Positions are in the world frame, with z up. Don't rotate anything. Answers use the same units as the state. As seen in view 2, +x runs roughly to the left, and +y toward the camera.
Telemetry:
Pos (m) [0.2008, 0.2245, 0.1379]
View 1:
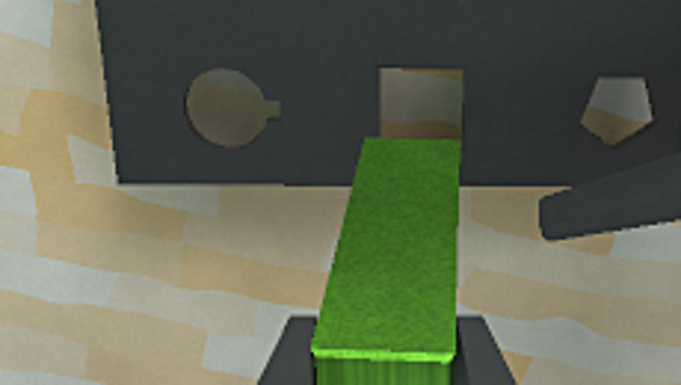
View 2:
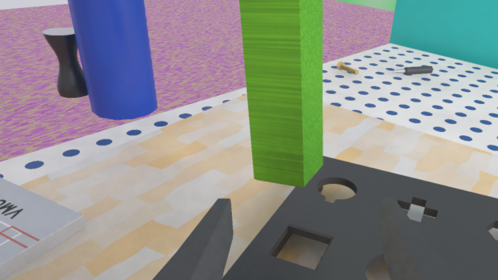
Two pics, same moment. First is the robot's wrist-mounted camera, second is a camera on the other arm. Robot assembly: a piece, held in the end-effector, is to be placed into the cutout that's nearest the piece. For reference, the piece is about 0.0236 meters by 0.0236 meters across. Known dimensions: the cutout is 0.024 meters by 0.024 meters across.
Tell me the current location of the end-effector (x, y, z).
[0.2008, 0.2245, 0.1379]

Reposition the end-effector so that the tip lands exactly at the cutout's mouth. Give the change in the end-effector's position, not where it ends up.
[-0.0078, 0.0051, -0.0366]
